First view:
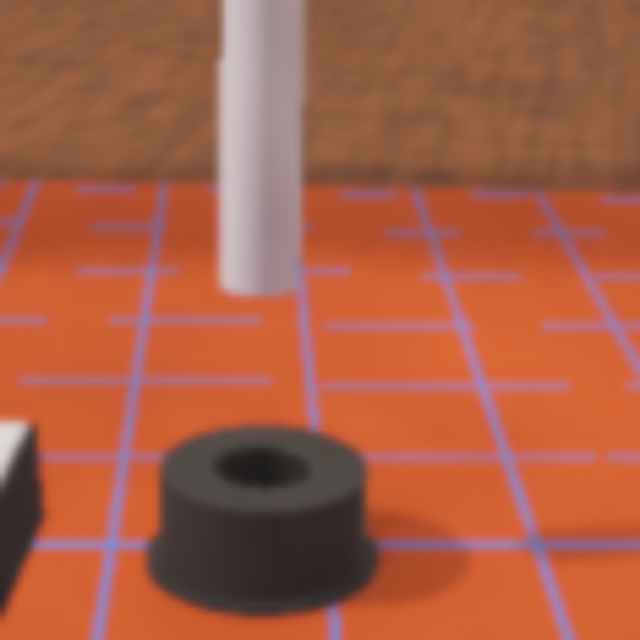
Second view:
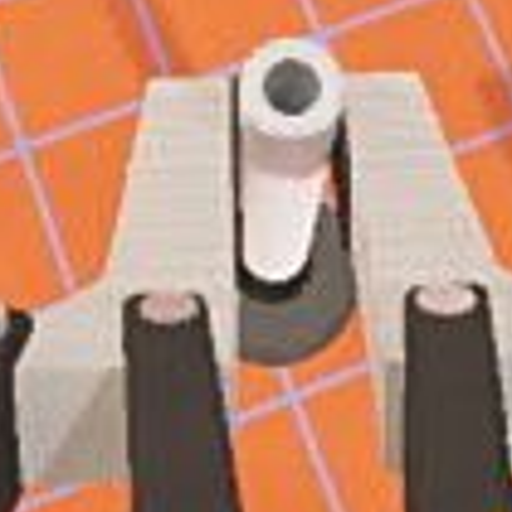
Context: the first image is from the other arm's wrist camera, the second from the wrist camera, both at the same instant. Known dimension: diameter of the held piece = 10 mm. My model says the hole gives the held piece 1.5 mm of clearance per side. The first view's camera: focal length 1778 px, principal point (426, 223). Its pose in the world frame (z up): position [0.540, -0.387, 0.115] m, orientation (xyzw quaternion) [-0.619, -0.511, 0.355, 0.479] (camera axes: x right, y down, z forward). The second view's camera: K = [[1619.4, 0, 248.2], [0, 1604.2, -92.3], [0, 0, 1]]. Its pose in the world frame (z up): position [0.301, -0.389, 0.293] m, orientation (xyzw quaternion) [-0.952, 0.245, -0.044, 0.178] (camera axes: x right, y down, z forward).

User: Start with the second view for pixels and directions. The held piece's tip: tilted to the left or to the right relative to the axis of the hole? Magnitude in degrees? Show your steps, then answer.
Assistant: Tip at (274, 247)
50 mm back along its center line: (280, 187)
If it were straight, that would be at (278, 183)
The difference has a component of 2.0 px to the right
At about 7.94 px/mm, that's 2.0 / 7.94 = 0.3 mm
Its top leans asin(0.3 / 50) = 0° that way
=> 0°
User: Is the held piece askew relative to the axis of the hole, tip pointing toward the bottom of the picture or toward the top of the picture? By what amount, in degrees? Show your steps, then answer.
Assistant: Tip at (274, 247)
50 mm back along its center line: (280, 187)
If it were straight, that would be at (278, 183)
The difference has a component of 4.7 px toward the bottom of the picture
At about 7.83 px/mm, that's 4.7 / 7.83 = 0.6 mm
Its top leans asin(0.6 / 50) = 1° that way, so its tip points toward the top of the picture
=> 1° up
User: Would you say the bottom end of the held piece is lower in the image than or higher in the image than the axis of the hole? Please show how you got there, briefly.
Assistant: Tip at (274, 247), hole at (272, 264)
Gap along the axis ≈ 25.6 mm
Pushed straight in, it lands at (272, 271)
Its miss has a component of 7.1 px toward the bottom of the picture
Scale that way ≈ 5.92 px/mm
Offset = 7.1 / 5.92 = 1.2 mm
=> Lower
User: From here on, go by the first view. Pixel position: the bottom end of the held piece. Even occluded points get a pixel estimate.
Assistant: (260, 283)
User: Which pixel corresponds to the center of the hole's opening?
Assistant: (264, 465)
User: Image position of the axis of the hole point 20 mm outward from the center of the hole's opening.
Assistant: (268, 325)
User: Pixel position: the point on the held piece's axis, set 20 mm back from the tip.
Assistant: (262, 133)
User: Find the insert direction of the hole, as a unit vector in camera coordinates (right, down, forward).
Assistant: [-0.05, 0.96, 0.29]
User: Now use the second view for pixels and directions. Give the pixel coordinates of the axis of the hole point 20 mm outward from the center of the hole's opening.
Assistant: (274, 245)
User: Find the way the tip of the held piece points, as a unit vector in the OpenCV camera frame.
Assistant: [0.00, 0.35, 0.94]
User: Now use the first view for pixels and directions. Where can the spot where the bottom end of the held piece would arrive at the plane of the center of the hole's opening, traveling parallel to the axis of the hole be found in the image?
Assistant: (256, 464)
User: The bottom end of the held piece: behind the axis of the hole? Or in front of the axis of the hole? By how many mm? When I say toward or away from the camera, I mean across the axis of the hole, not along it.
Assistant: 0.4 mm behind
